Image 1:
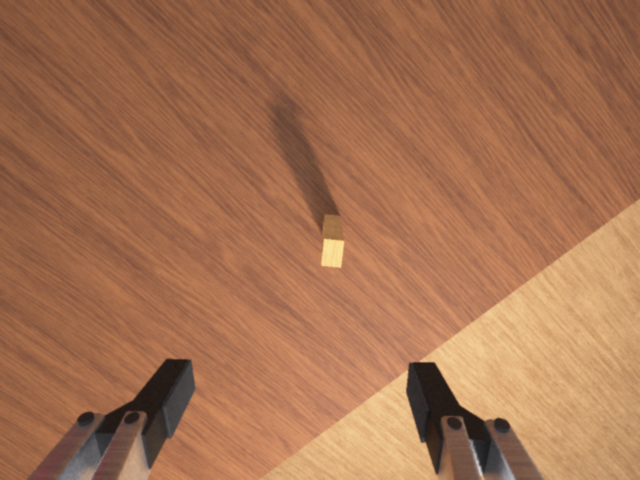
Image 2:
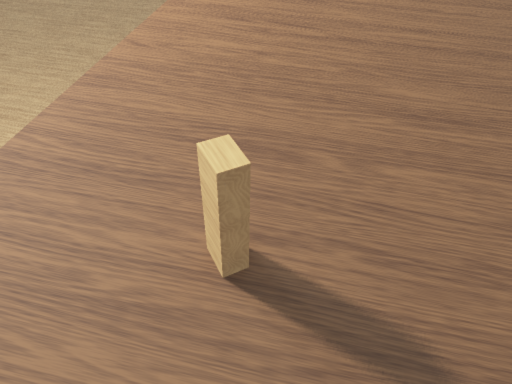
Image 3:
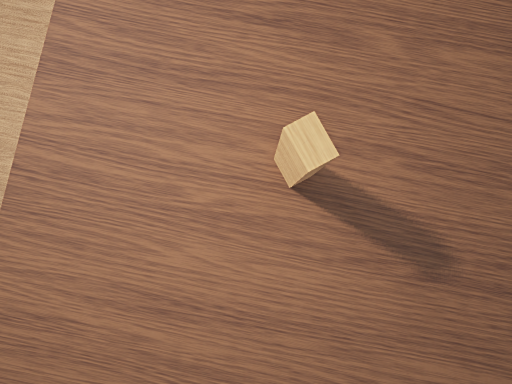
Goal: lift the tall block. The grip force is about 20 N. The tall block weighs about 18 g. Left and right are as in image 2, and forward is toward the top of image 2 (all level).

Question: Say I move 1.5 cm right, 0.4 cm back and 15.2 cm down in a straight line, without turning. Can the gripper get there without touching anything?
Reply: Yes
